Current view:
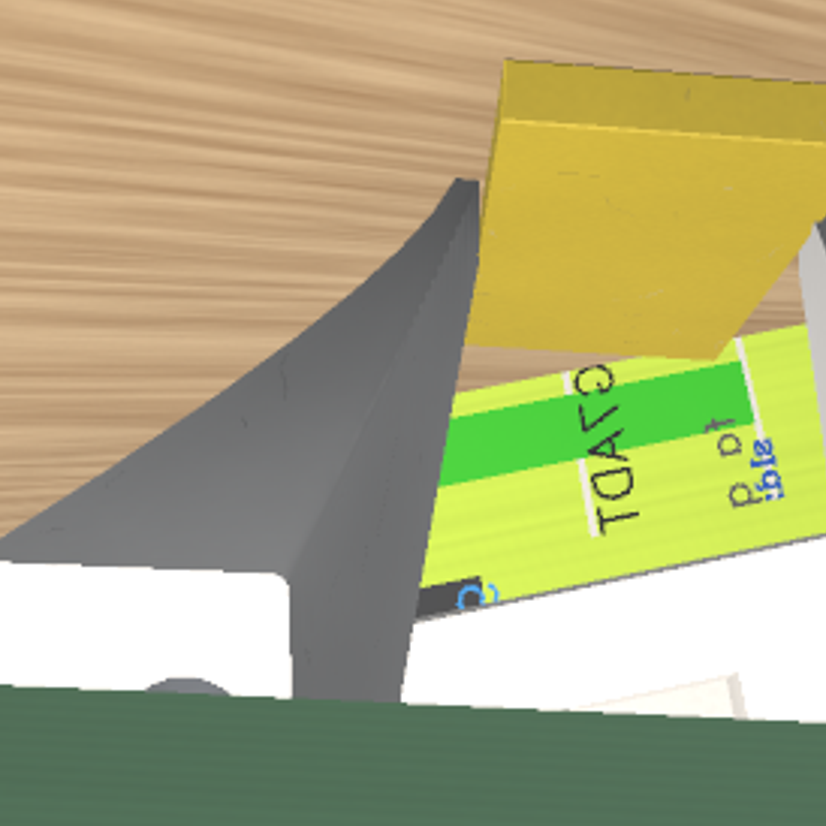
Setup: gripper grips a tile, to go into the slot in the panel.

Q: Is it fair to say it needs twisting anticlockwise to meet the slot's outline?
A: Yes

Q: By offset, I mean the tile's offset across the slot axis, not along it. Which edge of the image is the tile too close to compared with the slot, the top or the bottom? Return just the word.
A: top

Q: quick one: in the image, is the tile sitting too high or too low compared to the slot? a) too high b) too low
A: a

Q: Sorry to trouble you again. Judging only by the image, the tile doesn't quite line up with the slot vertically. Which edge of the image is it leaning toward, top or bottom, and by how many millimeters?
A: Top, 37 mm

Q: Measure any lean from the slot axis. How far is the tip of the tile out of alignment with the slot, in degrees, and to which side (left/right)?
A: 7.4 degrees, left

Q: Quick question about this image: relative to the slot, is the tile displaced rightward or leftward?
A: It's displaced leftward.

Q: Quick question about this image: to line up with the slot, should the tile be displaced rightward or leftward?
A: It should be displaced rightward.

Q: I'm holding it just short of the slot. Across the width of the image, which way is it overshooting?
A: To the left.
